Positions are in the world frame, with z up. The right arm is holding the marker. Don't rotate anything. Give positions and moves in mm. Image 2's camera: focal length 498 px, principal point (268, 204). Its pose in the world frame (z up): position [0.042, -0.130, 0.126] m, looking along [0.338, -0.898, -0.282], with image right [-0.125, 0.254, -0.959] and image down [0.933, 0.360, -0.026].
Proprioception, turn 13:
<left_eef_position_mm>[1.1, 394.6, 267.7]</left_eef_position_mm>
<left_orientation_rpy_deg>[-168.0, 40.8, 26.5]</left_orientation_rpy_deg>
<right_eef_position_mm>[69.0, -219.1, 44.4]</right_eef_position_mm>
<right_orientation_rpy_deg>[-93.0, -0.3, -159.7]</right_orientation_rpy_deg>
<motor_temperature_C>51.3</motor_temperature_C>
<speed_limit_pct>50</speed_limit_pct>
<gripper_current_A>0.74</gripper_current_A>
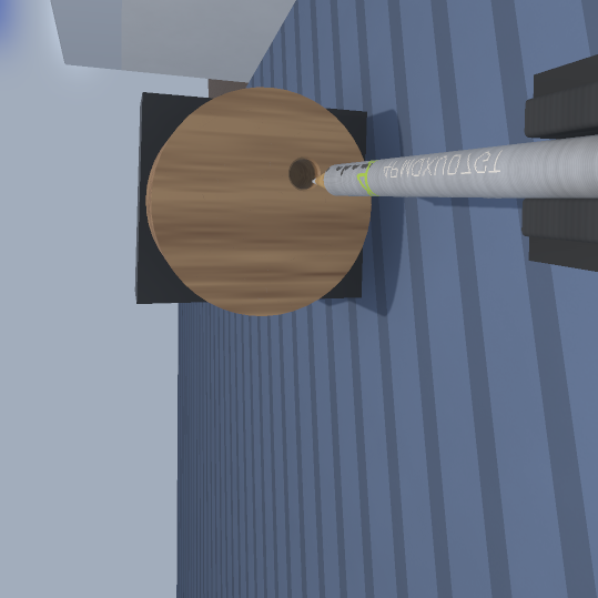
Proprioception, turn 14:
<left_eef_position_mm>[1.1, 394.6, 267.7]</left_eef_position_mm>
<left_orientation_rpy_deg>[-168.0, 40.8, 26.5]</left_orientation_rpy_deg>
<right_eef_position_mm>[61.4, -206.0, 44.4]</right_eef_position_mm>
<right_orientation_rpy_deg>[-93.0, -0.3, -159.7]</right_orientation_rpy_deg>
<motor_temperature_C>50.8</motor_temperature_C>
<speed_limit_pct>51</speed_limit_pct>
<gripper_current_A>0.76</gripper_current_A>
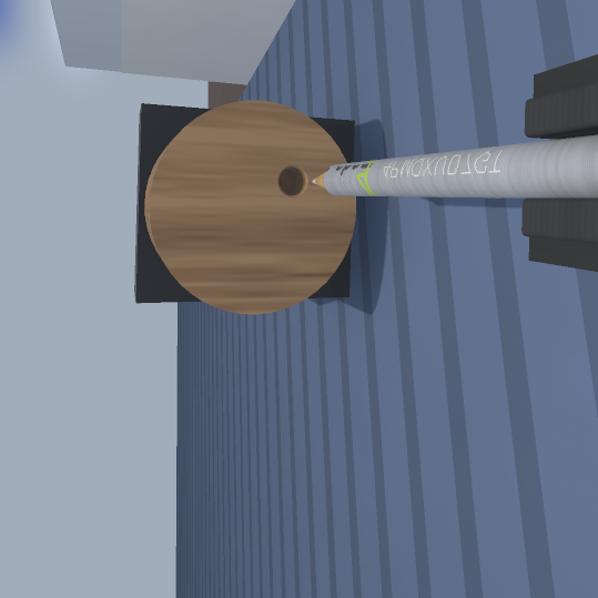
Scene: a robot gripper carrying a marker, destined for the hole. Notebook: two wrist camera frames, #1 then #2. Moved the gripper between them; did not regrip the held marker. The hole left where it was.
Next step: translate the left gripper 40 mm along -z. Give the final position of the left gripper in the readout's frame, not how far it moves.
[1.1, 394.6, 227.7]
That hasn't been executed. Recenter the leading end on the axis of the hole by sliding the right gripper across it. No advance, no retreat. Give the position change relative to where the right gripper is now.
[-0.7, -0.3, 0.4]
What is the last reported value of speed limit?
51%
